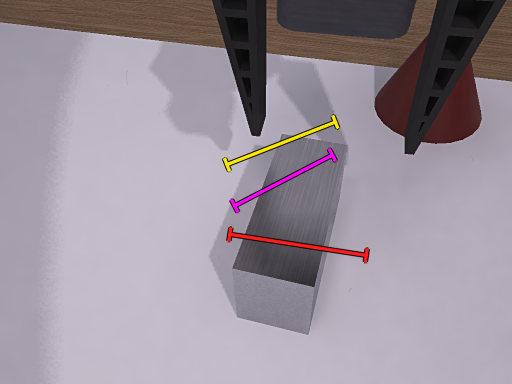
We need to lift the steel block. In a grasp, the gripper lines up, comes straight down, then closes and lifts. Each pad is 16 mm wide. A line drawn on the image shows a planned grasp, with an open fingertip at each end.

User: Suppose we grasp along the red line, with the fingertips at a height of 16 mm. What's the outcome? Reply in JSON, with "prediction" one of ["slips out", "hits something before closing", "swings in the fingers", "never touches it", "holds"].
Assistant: {"prediction": "holds"}

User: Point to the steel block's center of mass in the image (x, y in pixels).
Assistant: [294, 228]
